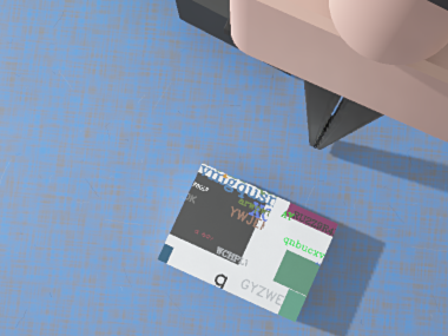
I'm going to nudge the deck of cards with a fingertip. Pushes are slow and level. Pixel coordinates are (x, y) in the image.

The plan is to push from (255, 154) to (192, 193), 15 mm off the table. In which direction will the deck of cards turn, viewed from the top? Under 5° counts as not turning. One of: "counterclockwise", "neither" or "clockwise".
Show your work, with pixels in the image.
In the image, it goes mostly left.
The center of mass is at (247, 242).
The push's line passes above the center of mass.
Pushing left, above the center of mass, turns it counterclockwise.
Answer: counterclockwise
